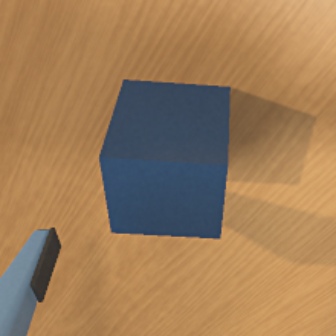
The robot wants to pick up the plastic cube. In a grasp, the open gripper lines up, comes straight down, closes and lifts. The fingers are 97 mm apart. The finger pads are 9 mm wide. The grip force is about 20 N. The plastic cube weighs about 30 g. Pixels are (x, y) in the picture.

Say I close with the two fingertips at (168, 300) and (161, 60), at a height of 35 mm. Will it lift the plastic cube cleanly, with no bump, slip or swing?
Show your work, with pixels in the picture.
Way in: clear.
Between the pads: nothing. They close 3 mm short of it.
Answer: No
